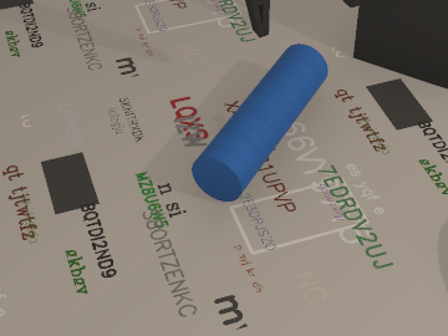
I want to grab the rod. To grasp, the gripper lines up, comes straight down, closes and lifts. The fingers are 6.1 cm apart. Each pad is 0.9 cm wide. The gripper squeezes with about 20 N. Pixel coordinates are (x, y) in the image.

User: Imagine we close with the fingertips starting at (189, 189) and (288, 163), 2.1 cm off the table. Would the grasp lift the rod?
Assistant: No
